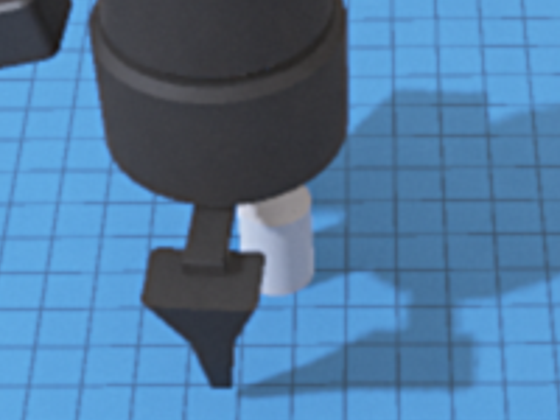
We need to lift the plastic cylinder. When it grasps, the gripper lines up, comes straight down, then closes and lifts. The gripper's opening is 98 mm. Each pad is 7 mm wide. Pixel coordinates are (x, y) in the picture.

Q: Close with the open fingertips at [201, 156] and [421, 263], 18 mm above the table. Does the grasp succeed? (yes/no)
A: no
